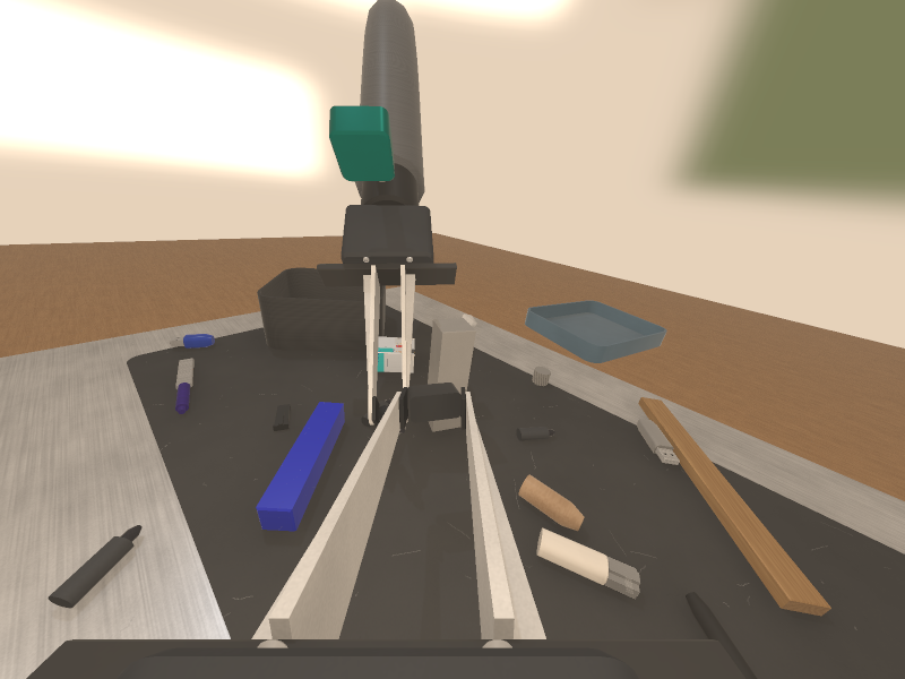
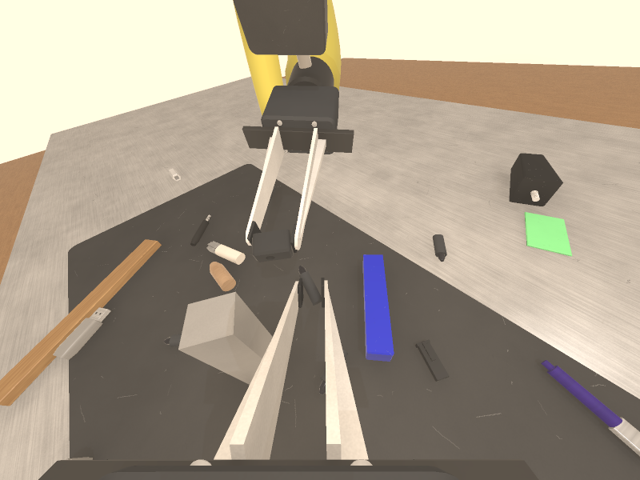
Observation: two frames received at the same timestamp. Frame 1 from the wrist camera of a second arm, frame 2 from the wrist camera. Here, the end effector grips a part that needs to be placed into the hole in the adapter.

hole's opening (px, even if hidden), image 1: [434, 395]
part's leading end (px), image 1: [403, 431]
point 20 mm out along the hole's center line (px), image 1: [429, 383]
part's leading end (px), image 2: [300, 266]
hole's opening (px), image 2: [270, 257]
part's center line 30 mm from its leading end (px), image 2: [316, 299]
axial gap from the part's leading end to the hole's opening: 1.2 mm
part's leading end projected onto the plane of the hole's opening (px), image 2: [300, 265]
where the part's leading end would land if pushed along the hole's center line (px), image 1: [403, 432]
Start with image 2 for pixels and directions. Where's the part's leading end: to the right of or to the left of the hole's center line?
right
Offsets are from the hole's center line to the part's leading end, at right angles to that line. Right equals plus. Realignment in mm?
-22.4 mm
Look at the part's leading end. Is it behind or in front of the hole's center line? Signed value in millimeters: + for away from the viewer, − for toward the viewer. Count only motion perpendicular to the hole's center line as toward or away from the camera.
18.2
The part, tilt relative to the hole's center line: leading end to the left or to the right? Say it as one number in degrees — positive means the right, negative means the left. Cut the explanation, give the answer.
-19
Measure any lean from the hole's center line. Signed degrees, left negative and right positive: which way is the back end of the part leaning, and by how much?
+19°
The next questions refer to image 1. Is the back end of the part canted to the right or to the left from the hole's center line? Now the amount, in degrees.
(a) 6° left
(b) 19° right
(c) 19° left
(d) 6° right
c
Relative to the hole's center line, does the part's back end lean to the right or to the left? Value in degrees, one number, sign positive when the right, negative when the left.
-19
